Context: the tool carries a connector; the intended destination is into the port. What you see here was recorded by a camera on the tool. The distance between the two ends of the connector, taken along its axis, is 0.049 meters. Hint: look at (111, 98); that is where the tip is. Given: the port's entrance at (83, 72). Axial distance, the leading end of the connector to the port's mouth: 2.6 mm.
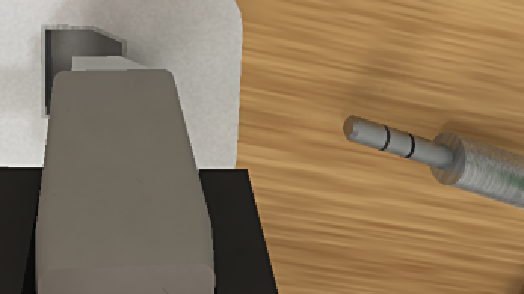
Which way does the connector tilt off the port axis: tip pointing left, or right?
left
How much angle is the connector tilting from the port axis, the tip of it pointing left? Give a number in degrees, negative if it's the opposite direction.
+3.2
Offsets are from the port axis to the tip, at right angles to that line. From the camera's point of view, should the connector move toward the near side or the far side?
Toward the near side.
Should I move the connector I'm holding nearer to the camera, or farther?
I should move it nearer.
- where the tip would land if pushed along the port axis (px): (111, 90)
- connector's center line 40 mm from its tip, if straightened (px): (103, 282)
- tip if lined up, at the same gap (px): (82, 79)
